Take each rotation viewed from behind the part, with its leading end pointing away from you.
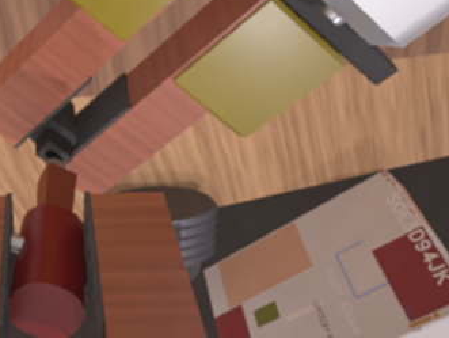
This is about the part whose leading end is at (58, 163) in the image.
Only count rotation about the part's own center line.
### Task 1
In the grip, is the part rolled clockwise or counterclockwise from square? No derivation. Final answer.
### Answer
clockwise
